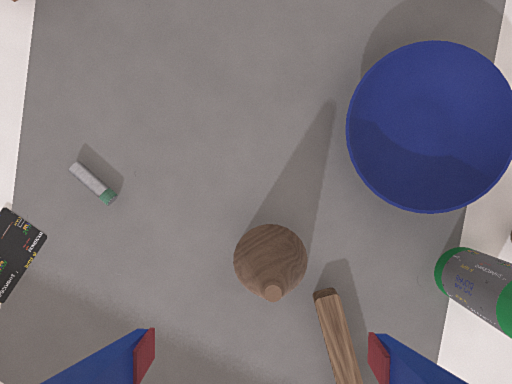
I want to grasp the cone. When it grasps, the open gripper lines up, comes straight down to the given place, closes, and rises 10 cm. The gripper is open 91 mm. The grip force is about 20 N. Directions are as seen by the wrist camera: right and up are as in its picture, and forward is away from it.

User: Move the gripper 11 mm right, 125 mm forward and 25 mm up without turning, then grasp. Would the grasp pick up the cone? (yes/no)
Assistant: no

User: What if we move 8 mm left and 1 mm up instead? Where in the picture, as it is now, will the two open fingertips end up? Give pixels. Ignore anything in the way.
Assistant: [135, 340] and [347, 345]

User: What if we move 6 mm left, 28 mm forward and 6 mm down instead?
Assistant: [158, 330] and [337, 333]
